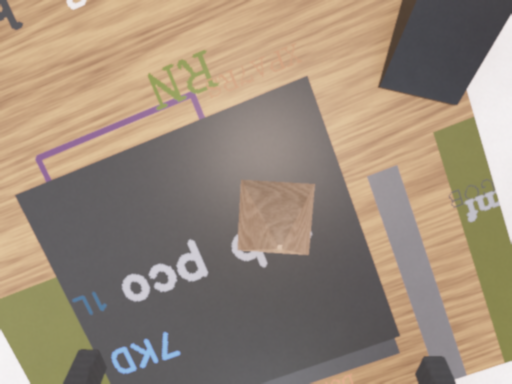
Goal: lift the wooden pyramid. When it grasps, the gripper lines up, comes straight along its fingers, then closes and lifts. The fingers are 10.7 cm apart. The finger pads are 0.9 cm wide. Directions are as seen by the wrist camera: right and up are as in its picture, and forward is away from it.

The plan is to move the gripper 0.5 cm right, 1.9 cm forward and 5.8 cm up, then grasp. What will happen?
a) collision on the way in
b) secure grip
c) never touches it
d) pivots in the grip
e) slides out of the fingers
c

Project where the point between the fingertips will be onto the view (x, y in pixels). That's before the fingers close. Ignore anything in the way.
[272, 190]

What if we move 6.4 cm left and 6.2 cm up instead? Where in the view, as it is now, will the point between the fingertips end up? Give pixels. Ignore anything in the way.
[73, 180]
